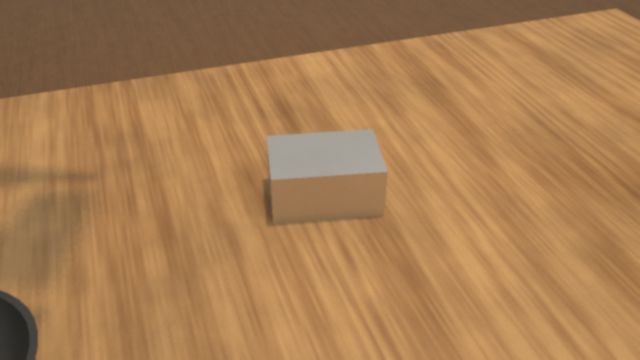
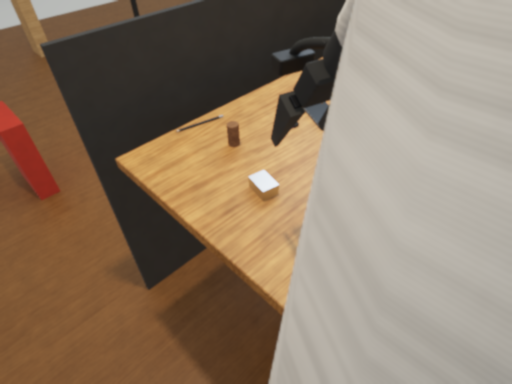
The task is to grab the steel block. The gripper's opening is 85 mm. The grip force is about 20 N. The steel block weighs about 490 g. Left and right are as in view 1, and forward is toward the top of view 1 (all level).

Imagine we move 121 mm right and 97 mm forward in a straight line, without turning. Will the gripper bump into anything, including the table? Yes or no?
No
